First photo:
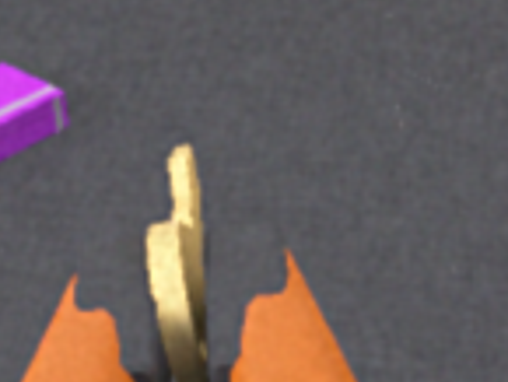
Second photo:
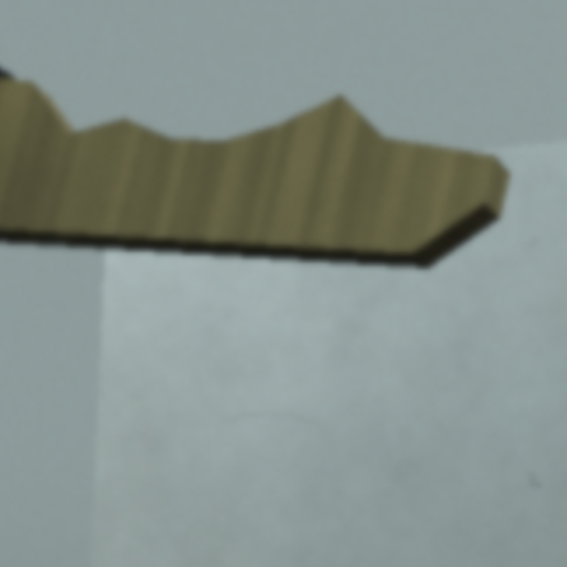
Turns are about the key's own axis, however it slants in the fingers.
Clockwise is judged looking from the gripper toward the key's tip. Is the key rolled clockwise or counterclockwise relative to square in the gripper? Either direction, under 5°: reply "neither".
counterclockwise

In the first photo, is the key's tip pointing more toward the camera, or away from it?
away

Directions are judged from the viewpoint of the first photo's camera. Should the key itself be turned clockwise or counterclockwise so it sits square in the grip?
clockwise

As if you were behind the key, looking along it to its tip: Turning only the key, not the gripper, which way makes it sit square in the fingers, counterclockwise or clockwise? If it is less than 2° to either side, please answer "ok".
clockwise

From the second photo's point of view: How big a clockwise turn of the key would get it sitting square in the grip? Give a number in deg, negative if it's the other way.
-9
